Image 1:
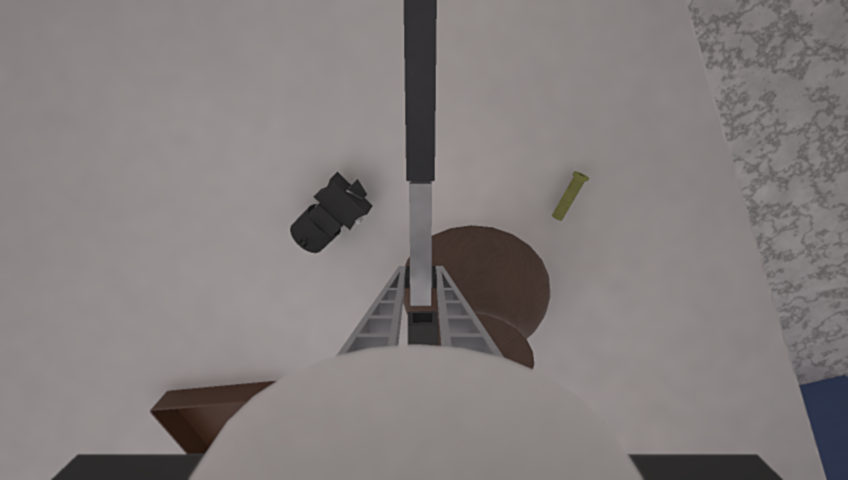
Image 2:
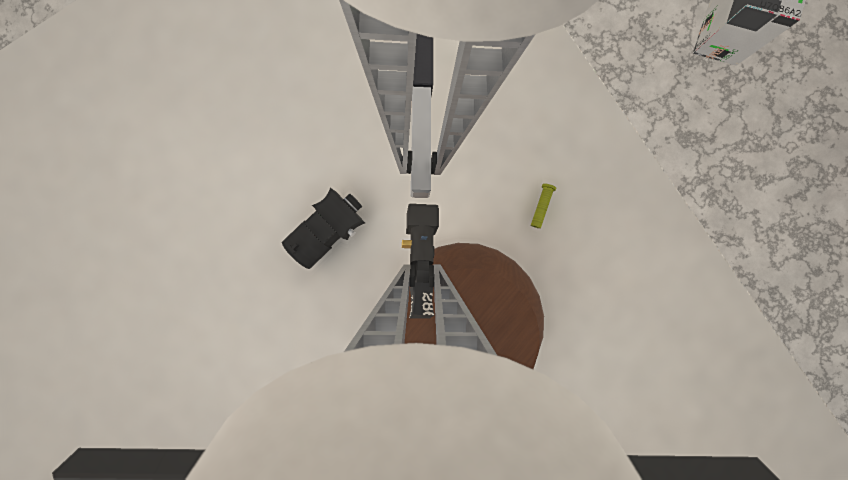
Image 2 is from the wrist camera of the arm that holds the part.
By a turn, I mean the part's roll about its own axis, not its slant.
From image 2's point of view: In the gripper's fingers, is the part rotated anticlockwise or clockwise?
Clockwise
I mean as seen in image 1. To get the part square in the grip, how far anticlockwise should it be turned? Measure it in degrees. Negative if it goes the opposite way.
-6
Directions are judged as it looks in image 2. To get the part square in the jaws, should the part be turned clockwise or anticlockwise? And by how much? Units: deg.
Anticlockwise, 6 degrees
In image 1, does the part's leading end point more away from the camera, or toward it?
Toward
